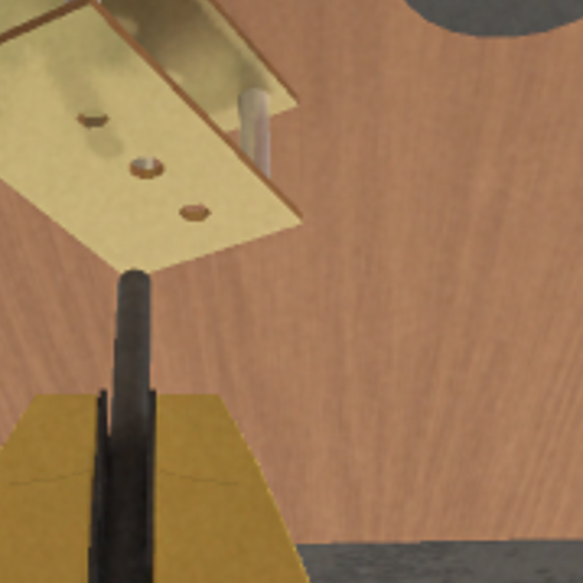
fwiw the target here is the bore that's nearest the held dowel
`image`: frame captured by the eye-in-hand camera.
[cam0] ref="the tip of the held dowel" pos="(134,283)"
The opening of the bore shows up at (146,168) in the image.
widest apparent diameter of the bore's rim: 37 px
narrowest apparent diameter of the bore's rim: 22 px
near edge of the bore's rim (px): (146,157)
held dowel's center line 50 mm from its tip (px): (126,515)
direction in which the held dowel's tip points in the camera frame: [0.00, -0.58, 0.82]
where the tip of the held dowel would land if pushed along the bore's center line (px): (138,164)
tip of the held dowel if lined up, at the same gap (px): (143,286)
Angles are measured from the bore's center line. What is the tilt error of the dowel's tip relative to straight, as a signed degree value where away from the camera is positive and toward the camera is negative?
+28°
